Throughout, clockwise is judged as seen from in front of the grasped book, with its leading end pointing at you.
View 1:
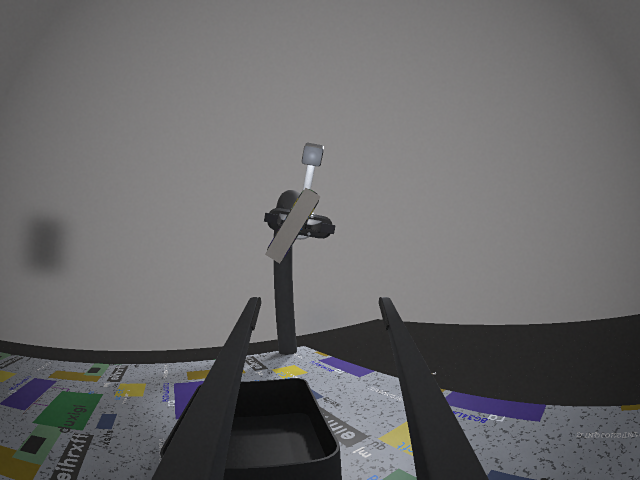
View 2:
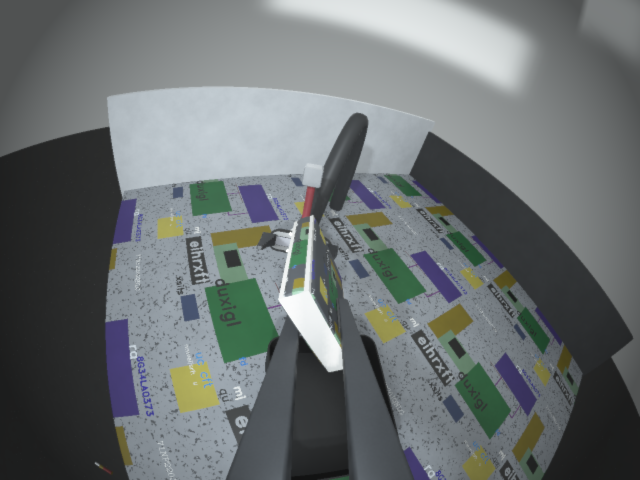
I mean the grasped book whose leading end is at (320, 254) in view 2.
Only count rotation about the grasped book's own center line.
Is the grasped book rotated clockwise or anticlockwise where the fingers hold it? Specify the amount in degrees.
Clockwise, 21.3°
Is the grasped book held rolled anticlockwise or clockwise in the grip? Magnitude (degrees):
Clockwise, 21.3°
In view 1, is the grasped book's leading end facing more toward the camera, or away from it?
Toward
